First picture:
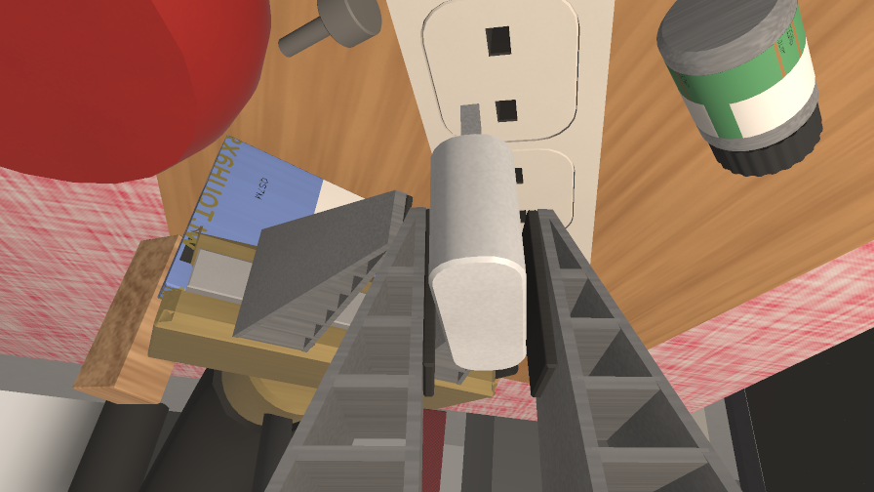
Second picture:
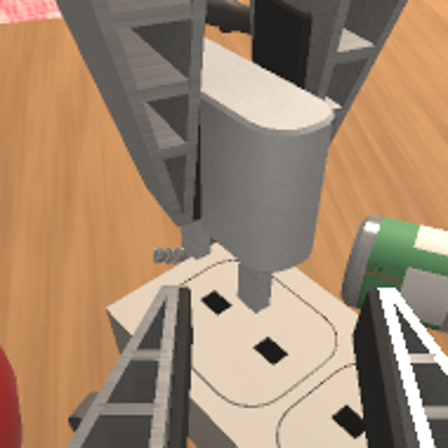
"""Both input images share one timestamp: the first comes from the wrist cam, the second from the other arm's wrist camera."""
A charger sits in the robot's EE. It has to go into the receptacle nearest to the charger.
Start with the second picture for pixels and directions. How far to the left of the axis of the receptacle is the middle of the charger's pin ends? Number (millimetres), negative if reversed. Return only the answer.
4.1

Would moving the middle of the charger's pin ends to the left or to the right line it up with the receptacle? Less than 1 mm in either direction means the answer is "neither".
Right

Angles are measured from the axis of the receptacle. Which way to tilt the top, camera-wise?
Toward the camera.

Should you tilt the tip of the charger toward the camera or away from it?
away

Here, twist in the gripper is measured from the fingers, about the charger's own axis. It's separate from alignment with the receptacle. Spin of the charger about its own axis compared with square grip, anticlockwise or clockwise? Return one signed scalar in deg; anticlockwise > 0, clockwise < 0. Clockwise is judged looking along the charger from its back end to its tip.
8.8

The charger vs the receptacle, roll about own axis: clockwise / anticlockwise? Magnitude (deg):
3.2° clockwise

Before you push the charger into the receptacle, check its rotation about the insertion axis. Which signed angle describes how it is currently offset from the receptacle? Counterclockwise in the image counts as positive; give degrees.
-3.2°

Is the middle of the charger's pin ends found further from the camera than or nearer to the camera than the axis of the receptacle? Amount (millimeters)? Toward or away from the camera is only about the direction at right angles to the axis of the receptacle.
4.2 mm nearer

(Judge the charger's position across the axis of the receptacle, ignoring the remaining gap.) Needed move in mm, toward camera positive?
-4.2 mm
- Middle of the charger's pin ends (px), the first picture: [474, 150]
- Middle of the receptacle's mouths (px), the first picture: [502, 78]
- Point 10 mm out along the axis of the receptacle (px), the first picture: [501, 106]
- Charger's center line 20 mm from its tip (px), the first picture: [478, 218]
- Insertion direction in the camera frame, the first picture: [0.09, -0.85, 0.52]
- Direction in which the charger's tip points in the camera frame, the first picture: [0.00, -0.82, 0.57]
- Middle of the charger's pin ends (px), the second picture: [223, 276]
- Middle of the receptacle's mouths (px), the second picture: [242, 325]
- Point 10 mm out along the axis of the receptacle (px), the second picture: [241, 300]
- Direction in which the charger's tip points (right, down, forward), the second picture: [-0.03, 0.70, 0.72]
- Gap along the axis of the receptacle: 23.2 mm
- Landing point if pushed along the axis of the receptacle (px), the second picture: [227, 338]
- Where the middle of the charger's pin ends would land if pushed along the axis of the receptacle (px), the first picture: [480, 82]

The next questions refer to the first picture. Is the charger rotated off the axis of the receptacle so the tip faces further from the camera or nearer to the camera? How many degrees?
2.9° further

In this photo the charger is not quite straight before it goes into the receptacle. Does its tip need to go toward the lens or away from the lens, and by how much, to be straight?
Toward the lens, 2.9°
